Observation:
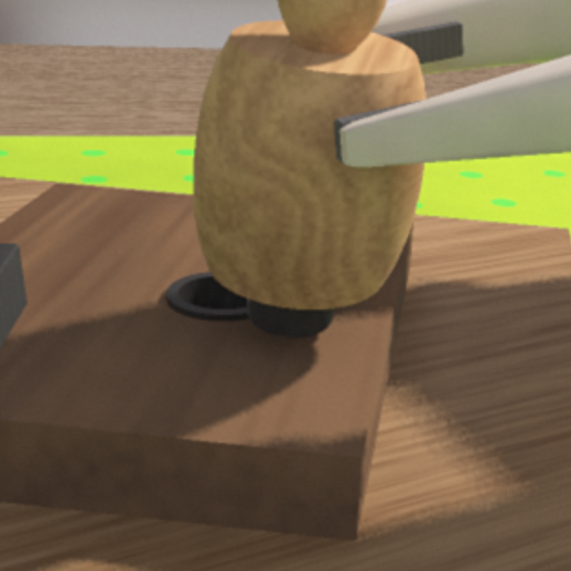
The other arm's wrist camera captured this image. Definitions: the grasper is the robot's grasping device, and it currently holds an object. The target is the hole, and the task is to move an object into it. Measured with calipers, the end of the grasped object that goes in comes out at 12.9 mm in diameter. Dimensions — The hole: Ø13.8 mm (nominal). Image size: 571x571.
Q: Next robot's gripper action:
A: Tilt the object's top 4° left and 6° farther from the camera, pivoting on its lower end. Shift the object 10.2 mm left and 11.4 mm farther from the camera. Then slide it straight in.
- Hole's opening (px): [223, 291]
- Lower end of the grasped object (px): [289, 316]
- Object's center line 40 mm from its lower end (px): [323, 57]
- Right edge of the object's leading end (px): [330, 319]
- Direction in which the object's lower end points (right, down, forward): [-0.14, 0.95, 0.29]
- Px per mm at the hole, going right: 6.4
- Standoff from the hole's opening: 1.1 mm
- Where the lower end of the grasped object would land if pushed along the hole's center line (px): [289, 323]
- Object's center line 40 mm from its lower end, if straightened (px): [303, 49]
